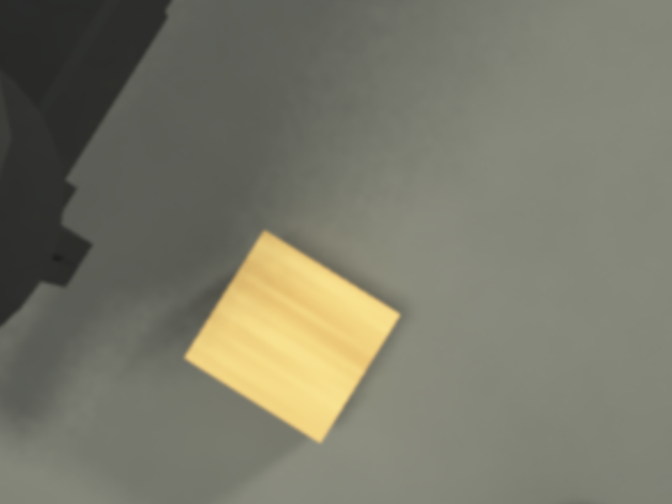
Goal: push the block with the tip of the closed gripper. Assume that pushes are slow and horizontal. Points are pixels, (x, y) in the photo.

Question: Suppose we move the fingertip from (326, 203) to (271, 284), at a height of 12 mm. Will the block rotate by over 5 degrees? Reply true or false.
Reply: true
